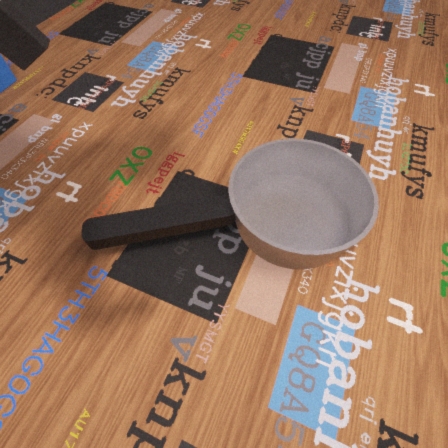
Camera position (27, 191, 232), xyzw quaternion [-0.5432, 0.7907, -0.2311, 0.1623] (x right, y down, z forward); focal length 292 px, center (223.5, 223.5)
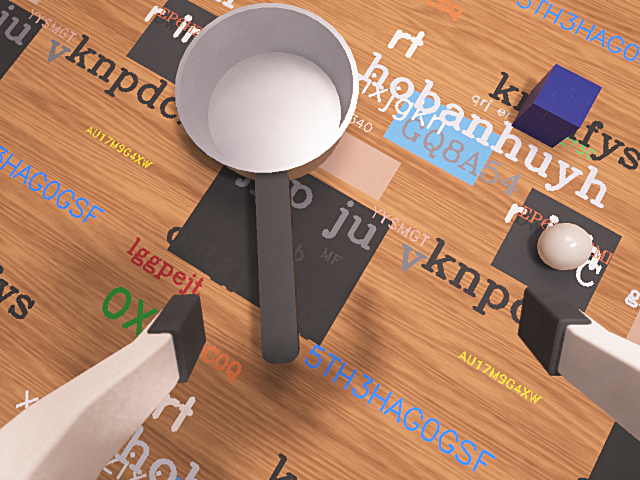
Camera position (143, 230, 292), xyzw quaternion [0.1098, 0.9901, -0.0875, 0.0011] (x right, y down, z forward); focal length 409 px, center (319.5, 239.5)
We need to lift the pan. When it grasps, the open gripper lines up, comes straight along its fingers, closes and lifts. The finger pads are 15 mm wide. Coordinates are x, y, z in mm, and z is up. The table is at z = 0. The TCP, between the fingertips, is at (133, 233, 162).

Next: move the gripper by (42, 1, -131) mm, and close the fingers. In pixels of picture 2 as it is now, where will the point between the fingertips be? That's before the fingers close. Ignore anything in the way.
(280, 329)

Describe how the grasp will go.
It swings in the fingers, since they grip too far from its center of mass.
